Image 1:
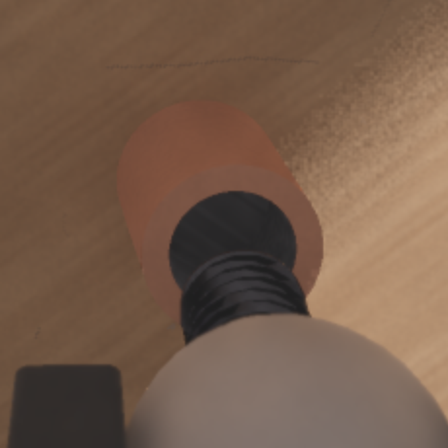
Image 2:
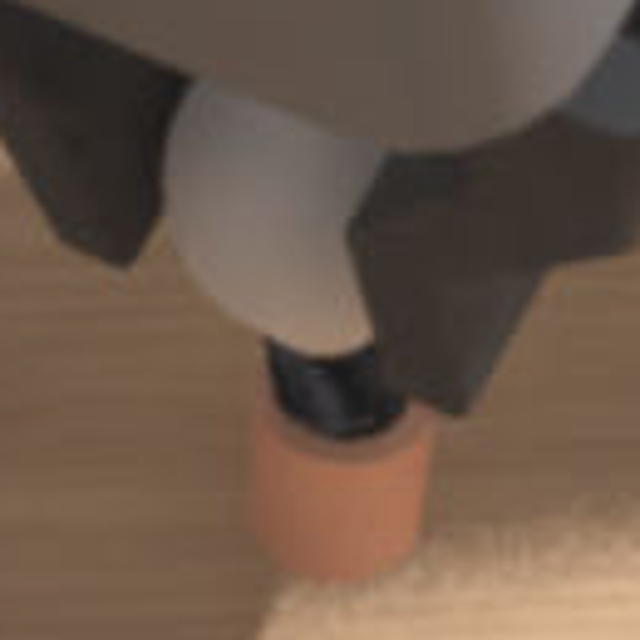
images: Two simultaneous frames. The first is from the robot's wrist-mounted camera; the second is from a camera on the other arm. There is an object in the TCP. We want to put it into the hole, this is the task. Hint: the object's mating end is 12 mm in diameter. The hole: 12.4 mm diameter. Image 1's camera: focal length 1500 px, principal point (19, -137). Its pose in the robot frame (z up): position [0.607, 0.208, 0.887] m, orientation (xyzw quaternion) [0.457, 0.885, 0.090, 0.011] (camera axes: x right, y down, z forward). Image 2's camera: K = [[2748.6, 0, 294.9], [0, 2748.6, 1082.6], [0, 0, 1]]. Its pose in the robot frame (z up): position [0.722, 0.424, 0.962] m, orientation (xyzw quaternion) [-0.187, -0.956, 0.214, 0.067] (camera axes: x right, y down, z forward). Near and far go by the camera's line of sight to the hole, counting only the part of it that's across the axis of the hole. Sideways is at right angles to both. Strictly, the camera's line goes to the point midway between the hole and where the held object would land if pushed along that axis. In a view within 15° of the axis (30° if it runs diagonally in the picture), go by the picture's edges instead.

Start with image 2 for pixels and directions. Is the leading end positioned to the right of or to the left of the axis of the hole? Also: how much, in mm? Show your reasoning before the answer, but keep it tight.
Leading end at (331, 385), hole at (346, 390)
Gap along the axis ≈ 4.1 mm
Pushed straight in, it lands at (328, 413)
Its miss has a component of 15.2 px to the left
Scale that way ≈ 10.38 px/mm
Offset = 15.2 / 10.38 = 1.5 mm
Final answer: left, 1.5 mm
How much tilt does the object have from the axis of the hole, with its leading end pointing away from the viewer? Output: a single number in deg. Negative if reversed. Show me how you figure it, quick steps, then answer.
If it were straight, the object would be seen about 40° from end-on
It's seen about 38° from end-on
Its tail end leans 40 - 38 = 2° toward the viewer, so its leading end points away from the viewer
Final answer: +2
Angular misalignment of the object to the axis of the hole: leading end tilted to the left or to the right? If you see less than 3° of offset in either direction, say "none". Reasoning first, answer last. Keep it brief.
Leading end at (331, 385)
30 mm back along its center line: (316, 160)
If it were straight, that would be at (352, 150)
The difference has a component of 34.5 px to the left
At about 11.78 px/mm, that's 34.5 / 11.78 = 2.9 mm
Its tail end leans asin(2.9 / 30) = 6° that way, so its leading end points to the right
Final answer: right
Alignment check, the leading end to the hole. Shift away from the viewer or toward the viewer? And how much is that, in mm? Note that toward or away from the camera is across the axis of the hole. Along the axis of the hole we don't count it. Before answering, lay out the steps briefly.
Image 2: leading end at (331, 385), hole at (346, 390)
Image 1: leading end at (240, 303), hole at (232, 252)
Let g be the gap along the axis, d the offset away from image 2's camera, and s the offset to the right in image 2
s ≈ -1.5 mm
In image 2 it looks 0.4 mm out along the axis: 0.64 g + 0.76 d = 0.4
In image 1 it looks 4.4 mm out along the axis: 0.45 g - 0.89 d - 0.03 s = 4.4
Solving: g = 4.0 mm, d = -2.9 mm
Final answer: away, 2.9 mm
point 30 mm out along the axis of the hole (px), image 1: (312, 419)
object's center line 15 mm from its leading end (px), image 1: (265, 398)
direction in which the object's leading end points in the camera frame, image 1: [0.00, -0.25, 0.97]
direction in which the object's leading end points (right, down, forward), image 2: [0.05, 0.40, 0.91]
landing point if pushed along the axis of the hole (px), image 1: (232, 283)
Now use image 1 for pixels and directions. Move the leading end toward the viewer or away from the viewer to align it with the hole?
toward
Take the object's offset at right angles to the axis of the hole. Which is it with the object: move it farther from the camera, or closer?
Move it closer to the camera, 2.9 mm.
